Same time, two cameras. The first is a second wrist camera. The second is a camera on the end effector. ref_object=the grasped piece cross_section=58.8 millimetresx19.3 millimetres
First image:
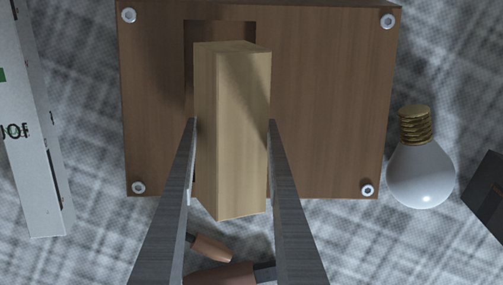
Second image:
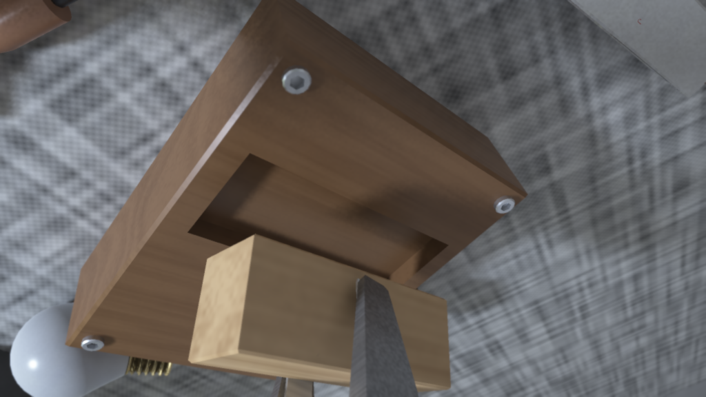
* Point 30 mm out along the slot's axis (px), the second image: [357, 339]
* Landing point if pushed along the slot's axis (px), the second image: [327, 237]
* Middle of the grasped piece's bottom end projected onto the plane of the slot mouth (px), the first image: [219, 109]
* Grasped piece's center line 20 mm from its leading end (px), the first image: [240, 137]

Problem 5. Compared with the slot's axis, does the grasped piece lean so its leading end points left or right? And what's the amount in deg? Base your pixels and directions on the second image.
Right, 17°
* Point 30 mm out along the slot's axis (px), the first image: [216, 131]
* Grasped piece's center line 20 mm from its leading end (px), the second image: [332, 365]
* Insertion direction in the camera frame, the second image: [-0.22, -0.68, 0.70]
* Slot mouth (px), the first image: [219, 106]

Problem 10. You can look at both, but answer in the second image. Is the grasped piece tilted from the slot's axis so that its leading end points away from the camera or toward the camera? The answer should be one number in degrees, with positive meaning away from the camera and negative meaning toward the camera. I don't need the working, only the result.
-17

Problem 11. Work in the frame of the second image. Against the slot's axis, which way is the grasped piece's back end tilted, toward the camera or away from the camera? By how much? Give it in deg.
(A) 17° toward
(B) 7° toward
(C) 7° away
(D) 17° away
D
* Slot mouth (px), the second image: [331, 239]
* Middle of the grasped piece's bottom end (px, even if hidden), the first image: [218, 120]
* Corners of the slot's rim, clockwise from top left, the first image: [183, 19], [256, 21], [251, 183], [186, 182]
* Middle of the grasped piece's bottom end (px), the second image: [337, 279]
